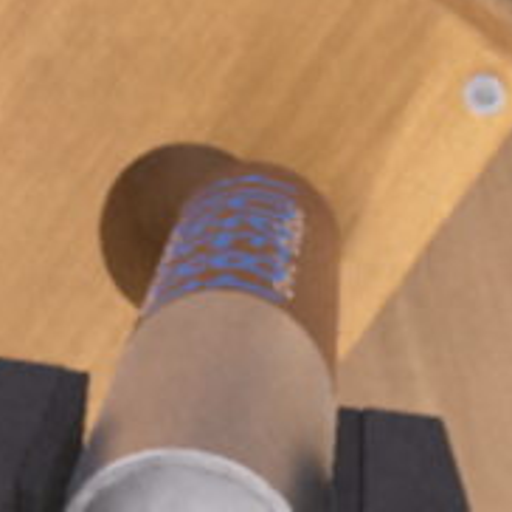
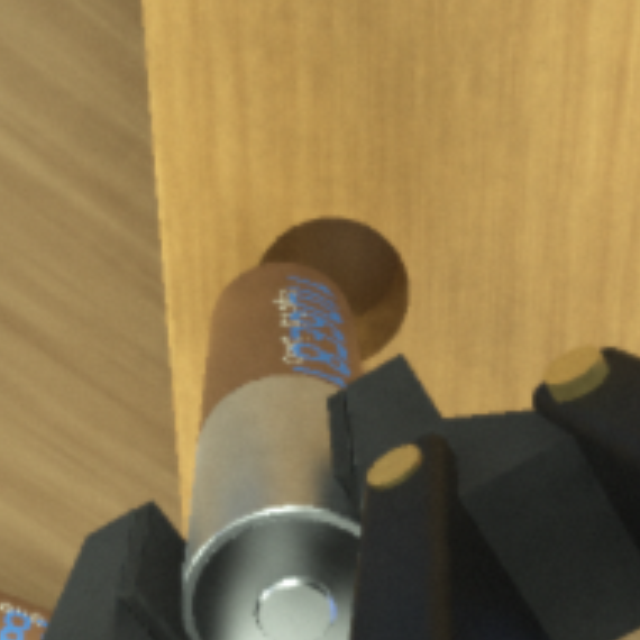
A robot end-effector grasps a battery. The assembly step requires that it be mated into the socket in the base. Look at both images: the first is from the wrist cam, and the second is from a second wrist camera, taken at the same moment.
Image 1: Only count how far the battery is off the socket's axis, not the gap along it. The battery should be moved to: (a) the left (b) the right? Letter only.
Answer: a
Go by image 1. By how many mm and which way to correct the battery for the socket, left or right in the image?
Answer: 9 mm left
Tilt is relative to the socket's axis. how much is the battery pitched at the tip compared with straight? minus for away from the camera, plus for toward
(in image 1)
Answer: -2°
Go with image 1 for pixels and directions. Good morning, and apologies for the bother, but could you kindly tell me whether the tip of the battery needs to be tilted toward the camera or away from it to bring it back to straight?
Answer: Toward
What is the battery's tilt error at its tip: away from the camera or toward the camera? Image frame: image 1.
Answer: The tip is off by 2° away from the camera.
